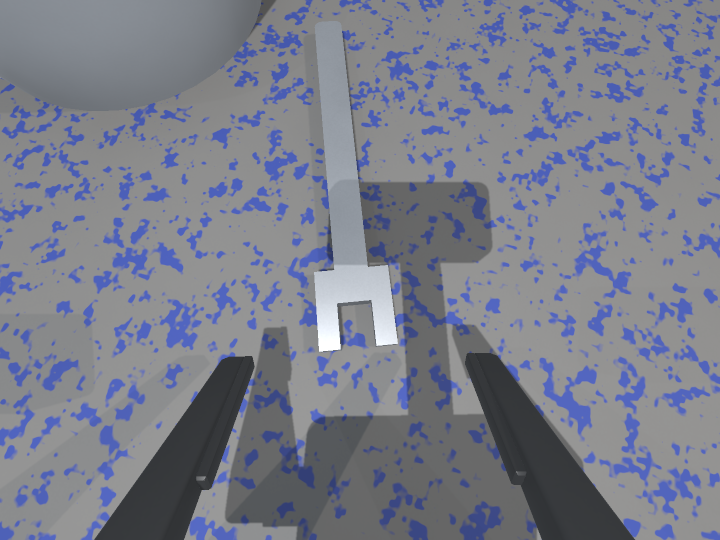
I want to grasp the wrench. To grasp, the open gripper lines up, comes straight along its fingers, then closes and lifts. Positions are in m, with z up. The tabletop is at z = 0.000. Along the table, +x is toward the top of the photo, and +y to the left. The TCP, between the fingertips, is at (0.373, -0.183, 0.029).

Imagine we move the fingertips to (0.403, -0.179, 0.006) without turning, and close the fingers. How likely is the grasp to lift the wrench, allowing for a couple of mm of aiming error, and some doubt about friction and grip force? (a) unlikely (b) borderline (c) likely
b
